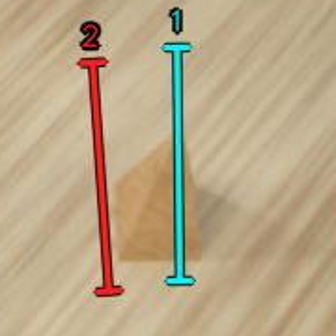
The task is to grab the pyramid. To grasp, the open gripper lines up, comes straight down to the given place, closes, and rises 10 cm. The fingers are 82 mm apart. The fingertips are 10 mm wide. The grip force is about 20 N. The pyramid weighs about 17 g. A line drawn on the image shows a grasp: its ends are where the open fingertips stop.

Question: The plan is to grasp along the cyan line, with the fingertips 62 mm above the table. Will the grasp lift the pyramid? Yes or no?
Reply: Yes
